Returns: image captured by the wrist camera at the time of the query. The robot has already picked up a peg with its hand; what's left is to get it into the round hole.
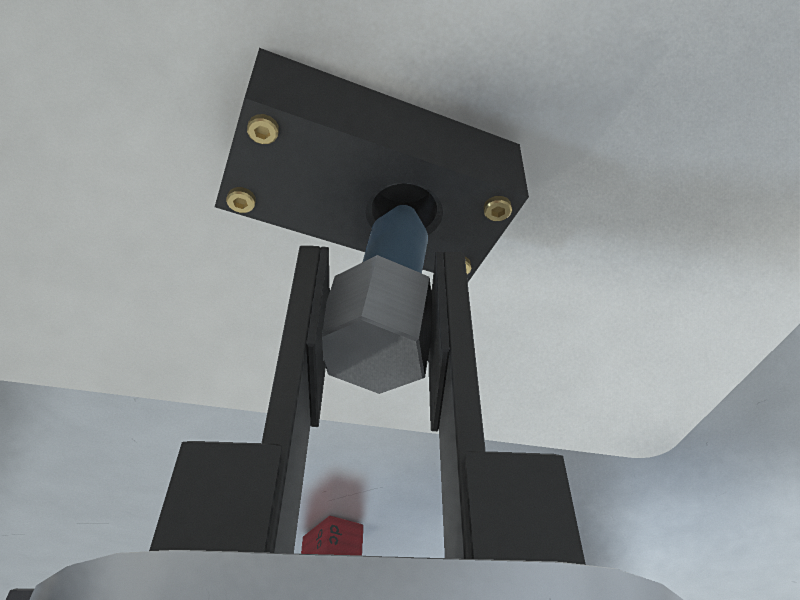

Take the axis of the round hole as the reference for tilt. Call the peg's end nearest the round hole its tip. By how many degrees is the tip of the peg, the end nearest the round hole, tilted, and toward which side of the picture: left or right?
8° to the right

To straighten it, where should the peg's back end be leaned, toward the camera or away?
It should be leaned away from the camera.

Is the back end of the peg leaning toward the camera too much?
Yes
